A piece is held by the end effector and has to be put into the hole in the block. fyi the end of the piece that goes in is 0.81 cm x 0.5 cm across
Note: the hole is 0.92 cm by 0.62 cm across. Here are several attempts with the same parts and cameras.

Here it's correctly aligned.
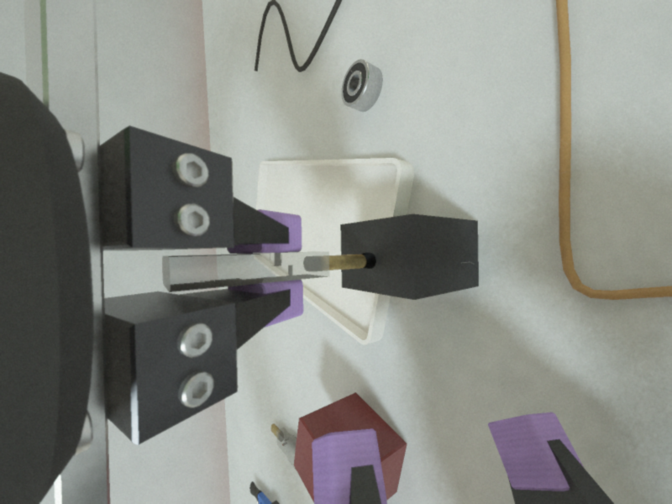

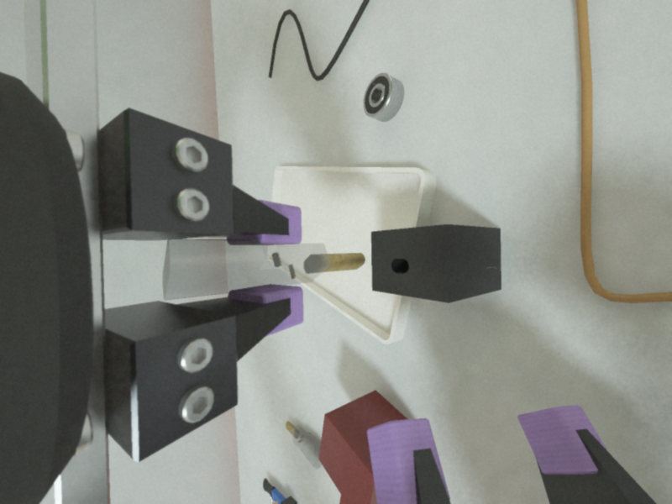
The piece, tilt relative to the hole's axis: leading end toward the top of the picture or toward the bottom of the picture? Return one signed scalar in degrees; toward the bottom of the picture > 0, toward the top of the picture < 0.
0

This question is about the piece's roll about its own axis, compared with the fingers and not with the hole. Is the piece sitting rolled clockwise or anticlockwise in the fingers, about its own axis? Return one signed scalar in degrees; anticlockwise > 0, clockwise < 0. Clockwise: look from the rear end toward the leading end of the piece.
+28

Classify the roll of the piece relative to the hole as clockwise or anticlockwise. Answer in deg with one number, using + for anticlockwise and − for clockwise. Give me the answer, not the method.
+28

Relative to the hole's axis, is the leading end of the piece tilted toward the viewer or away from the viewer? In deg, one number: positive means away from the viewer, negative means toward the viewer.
+1

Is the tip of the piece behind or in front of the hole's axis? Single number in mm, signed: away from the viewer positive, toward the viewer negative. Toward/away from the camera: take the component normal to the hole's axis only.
+2.4

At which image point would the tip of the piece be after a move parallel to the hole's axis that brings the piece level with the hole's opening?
(394,259)

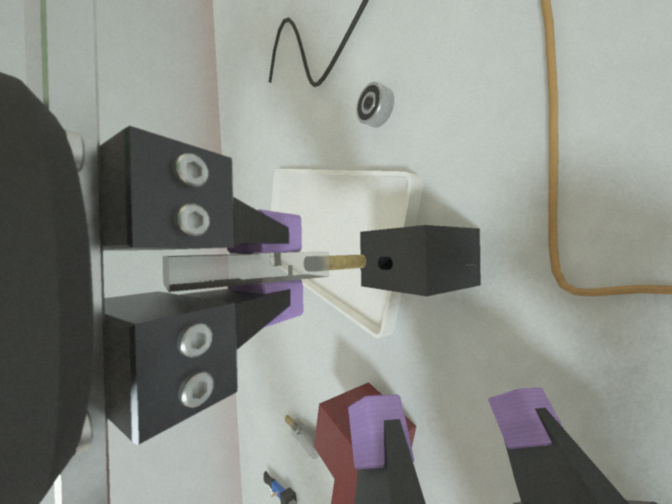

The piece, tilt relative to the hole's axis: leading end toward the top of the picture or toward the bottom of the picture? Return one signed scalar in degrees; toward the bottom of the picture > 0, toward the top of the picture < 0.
0

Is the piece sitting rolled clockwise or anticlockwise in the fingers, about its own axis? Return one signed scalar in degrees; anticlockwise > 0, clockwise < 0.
0

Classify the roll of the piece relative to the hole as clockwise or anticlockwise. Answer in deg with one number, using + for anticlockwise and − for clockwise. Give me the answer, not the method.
0

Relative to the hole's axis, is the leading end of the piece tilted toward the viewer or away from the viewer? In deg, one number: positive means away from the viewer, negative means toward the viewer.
0

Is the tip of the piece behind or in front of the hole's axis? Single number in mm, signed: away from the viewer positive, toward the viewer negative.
-8.3

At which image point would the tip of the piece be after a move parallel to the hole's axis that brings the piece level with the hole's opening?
(399,258)

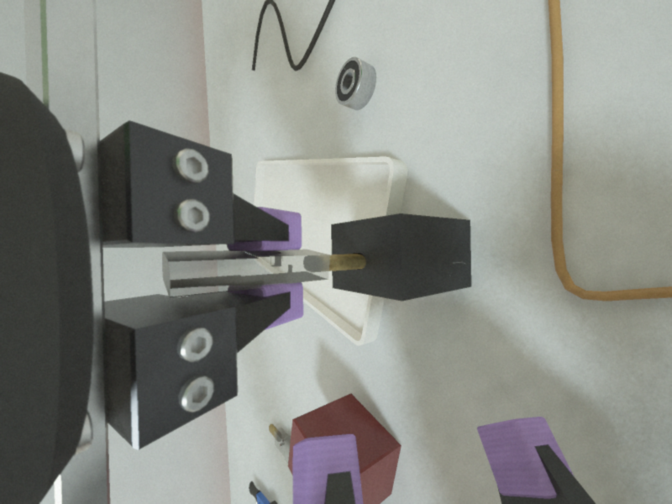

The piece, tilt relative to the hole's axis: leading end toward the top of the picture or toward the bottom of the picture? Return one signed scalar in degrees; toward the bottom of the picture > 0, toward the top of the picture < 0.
0

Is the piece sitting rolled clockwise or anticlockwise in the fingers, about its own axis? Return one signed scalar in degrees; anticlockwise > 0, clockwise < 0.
-8

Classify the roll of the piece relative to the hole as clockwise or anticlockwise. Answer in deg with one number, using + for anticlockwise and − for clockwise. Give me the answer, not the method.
-8

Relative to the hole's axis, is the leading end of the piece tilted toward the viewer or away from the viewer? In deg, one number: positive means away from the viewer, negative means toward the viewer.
+1

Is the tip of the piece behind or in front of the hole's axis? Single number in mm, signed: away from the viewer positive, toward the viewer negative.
-1.3

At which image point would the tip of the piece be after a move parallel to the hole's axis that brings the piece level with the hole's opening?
(359,261)

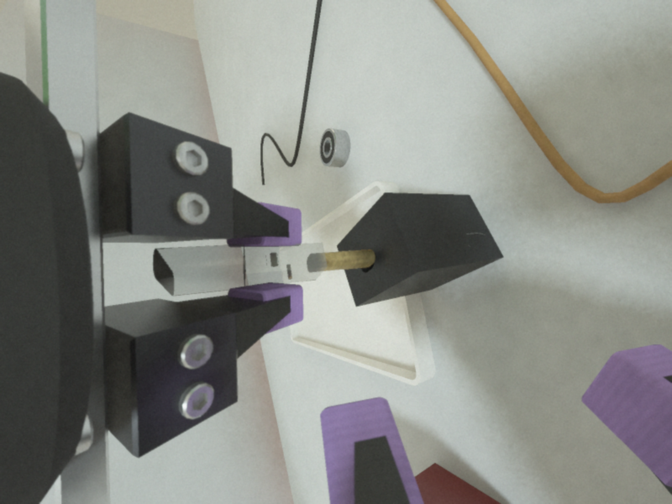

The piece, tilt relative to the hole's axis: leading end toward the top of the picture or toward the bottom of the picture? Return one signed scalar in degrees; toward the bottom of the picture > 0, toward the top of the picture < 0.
+2

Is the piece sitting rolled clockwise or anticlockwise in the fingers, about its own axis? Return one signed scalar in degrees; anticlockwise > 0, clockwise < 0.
+22

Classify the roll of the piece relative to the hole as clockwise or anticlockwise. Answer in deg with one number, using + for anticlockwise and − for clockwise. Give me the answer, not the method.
-3

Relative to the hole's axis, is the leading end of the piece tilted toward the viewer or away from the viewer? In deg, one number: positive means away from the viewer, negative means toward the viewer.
-7

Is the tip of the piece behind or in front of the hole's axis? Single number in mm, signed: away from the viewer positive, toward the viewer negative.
-4.4

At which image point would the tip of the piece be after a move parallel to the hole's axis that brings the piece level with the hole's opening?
(373,257)

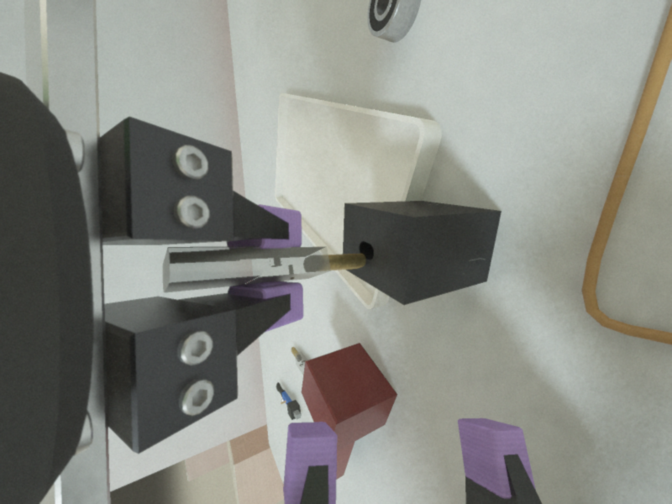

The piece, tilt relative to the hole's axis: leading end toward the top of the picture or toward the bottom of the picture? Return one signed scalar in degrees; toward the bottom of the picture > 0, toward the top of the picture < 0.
+5

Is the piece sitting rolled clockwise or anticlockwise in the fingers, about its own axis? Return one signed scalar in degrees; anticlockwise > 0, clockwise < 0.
+14

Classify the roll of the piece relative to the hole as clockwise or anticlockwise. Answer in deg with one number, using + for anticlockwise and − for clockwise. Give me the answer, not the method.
+29

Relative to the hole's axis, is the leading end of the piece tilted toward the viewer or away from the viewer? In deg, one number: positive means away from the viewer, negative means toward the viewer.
+9

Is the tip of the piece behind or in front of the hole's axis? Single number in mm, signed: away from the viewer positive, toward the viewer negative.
+3.5

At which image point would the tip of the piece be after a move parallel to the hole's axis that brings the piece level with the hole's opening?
(362,260)
